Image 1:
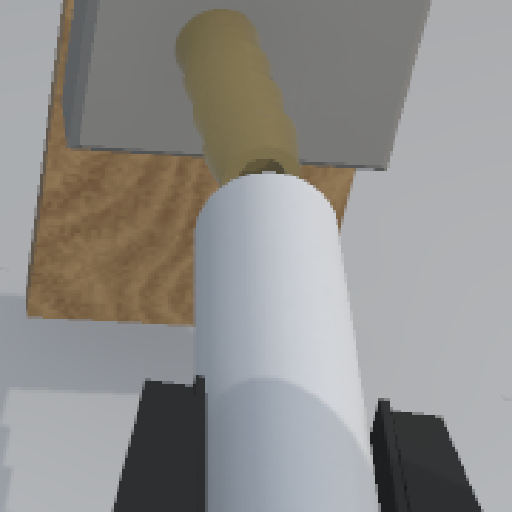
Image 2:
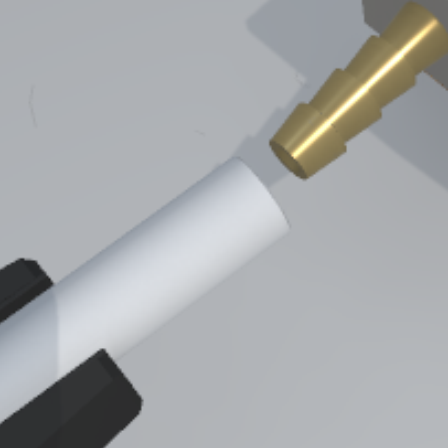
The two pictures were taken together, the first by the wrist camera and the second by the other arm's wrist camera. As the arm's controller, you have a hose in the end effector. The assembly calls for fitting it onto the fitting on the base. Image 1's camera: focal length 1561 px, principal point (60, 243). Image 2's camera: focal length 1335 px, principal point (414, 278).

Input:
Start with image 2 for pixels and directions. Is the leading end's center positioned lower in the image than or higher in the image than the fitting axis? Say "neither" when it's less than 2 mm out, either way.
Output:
neither
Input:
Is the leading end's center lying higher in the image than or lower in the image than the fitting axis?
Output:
Lower
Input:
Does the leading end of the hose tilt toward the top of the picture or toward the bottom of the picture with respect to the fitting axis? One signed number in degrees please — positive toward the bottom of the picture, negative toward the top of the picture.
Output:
7
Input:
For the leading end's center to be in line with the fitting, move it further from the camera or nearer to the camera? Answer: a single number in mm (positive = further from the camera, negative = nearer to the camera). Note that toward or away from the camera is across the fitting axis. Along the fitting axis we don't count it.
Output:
-2.0
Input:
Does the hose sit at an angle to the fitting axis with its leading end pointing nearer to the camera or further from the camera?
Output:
Nearer
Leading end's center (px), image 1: (266, 232)
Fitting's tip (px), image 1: (261, 180)
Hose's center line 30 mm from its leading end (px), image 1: (283, 477)
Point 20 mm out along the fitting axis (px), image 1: (310, 324)
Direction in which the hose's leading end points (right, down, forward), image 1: [0.07, -0.53, 0.85]
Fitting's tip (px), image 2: (288, 160)
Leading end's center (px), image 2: (263, 193)
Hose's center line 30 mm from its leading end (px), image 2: (55, 345)
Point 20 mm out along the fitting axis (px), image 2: (166, 276)
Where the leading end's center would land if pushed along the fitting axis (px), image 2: (289, 168)
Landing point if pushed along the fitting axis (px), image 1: (256, 202)
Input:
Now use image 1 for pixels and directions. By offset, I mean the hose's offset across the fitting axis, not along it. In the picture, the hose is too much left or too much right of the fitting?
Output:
Too much left
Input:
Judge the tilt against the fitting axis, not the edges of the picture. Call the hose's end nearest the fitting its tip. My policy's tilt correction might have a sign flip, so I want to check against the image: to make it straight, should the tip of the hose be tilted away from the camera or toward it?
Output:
The tip should be tilted toward the camera.
